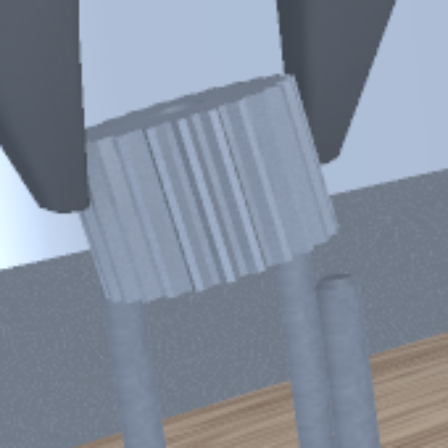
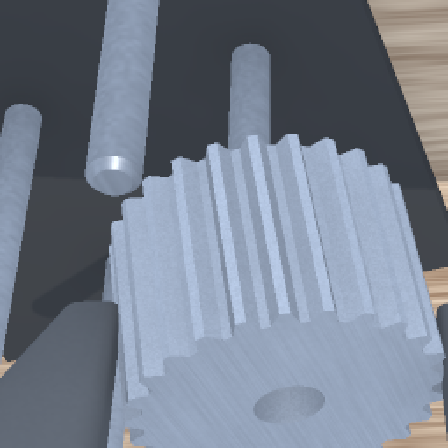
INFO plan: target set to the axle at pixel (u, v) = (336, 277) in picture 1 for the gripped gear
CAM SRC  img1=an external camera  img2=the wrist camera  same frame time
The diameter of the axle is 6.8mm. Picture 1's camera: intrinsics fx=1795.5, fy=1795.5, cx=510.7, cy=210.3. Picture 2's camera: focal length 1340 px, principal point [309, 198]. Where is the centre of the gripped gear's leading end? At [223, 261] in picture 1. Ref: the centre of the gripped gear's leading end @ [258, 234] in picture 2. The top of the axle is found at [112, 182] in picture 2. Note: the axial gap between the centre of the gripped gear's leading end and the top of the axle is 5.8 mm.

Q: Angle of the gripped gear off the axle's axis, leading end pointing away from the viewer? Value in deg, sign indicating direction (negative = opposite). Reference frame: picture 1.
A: 2

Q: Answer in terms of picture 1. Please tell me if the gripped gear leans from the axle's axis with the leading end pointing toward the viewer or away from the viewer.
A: away

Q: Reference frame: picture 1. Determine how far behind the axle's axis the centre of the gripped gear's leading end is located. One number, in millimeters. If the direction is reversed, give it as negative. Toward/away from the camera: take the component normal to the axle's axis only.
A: -6.7

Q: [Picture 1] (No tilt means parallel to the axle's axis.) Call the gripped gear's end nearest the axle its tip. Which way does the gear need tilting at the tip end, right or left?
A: Left

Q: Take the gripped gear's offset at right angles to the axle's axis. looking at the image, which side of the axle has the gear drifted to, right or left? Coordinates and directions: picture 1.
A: left

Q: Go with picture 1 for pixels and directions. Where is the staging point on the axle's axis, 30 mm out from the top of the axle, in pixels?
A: [311, 80]

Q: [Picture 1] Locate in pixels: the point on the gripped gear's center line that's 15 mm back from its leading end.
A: [193, 163]

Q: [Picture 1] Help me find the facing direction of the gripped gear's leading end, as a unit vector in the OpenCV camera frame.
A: [0.26, 0.95, 0.19]

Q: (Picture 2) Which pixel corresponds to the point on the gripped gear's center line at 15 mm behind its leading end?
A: [277, 340]

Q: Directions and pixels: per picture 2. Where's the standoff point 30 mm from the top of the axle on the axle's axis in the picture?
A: [88, 393]

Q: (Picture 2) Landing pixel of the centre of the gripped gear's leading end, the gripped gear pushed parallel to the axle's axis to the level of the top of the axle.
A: [259, 197]

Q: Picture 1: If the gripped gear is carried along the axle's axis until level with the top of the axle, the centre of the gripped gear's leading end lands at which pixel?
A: [228, 299]
